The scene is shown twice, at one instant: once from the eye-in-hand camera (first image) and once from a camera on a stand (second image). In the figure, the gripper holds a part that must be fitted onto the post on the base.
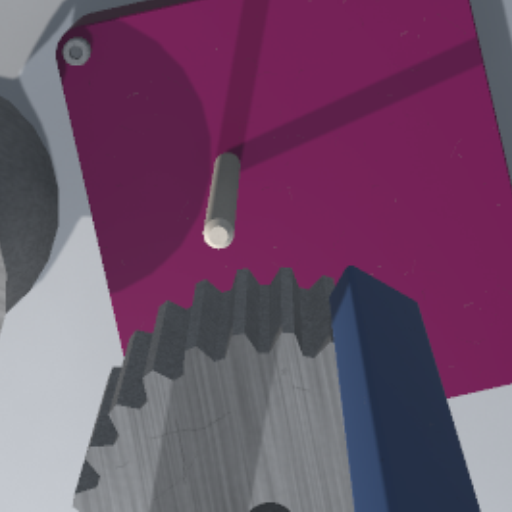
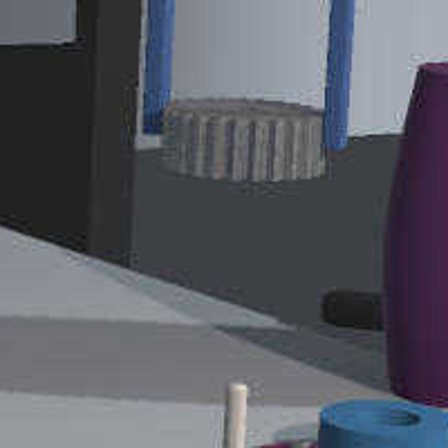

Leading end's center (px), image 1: (270, 440)
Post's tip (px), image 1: (218, 235)
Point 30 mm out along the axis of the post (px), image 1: (208, 313)
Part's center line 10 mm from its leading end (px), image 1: (270, 492)
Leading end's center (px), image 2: (242, 167)
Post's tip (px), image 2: (236, 384)
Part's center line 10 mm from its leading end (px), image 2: (244, 132)
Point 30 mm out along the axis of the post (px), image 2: (242, 279)
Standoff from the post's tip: 60.2 mm
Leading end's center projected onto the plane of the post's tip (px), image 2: (231, 375)
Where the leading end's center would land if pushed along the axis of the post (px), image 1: (270, 244)
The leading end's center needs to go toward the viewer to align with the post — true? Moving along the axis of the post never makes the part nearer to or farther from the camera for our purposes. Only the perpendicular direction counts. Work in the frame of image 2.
Yes
